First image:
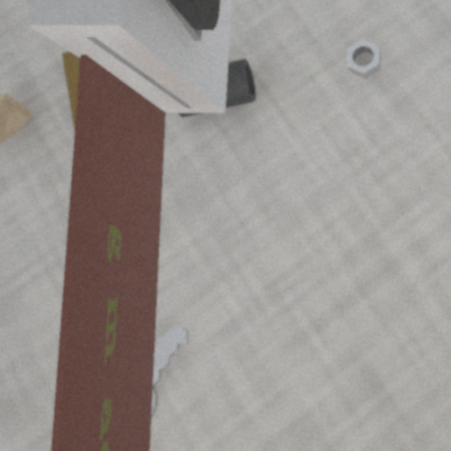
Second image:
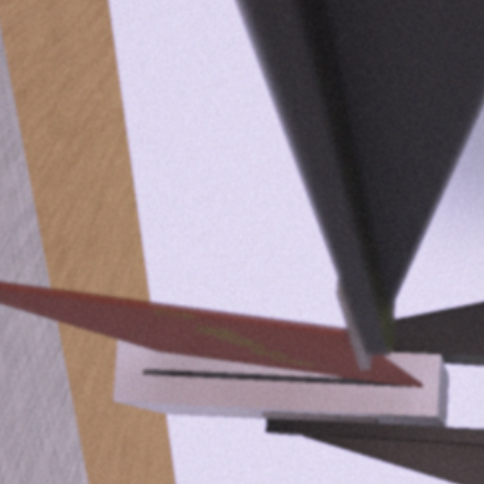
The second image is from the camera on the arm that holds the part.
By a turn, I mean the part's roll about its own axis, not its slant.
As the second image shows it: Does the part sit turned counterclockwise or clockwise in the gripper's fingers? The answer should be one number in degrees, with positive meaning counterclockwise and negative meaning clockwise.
-7
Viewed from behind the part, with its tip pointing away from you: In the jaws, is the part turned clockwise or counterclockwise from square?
Clockwise
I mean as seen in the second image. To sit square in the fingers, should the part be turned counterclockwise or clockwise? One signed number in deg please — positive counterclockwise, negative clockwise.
7
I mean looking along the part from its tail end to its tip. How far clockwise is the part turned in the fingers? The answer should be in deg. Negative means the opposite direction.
7
